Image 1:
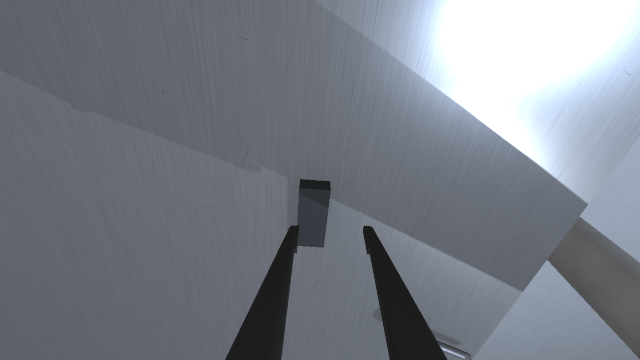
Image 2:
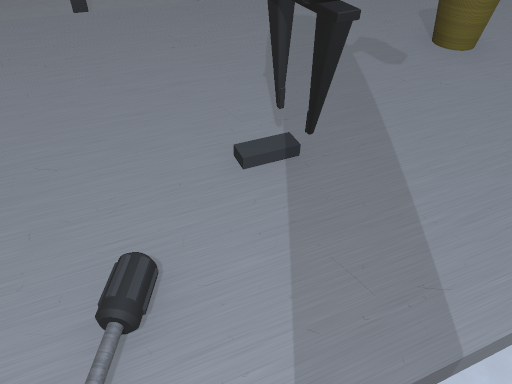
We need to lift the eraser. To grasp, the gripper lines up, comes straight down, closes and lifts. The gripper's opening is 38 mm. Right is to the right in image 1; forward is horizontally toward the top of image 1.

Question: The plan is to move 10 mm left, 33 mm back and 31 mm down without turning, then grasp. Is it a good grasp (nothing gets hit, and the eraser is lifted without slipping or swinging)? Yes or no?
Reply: Yes

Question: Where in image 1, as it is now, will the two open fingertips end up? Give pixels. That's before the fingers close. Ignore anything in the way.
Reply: (290, 233) and (340, 234)

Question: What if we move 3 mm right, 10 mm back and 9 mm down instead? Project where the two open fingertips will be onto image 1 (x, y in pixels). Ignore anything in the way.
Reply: (305, 229) and (364, 230)

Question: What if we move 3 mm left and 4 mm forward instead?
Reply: (293, 222) and (358, 223)
